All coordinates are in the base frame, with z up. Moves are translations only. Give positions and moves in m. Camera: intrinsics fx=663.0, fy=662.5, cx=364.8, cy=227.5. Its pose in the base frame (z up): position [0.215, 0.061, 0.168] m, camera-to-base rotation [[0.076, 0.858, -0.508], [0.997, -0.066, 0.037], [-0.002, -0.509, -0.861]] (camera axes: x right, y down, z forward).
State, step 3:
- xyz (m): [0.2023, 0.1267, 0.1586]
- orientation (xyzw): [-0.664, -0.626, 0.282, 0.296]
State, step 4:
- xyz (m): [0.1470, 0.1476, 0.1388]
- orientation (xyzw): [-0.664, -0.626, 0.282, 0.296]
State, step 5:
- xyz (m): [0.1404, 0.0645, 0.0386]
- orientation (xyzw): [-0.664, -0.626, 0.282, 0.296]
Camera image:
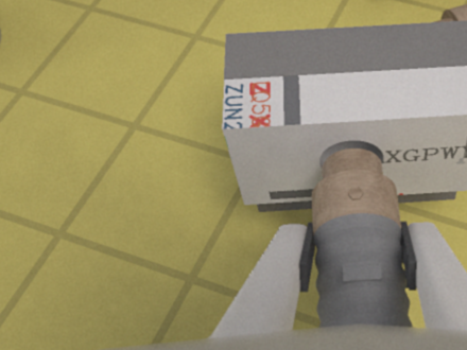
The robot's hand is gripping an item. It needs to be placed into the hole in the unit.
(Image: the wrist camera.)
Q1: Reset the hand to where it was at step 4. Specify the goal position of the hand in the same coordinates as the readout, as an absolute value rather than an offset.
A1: [0.1470, 0.1476, 0.1388]
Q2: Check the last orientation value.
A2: [-0.664, -0.626, 0.282, 0.296]
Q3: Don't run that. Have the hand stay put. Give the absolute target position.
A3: [0.1404, 0.0645, 0.0386]
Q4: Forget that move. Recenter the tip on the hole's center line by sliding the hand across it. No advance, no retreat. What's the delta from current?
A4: [0.0000, 0.0000, -0.0006]
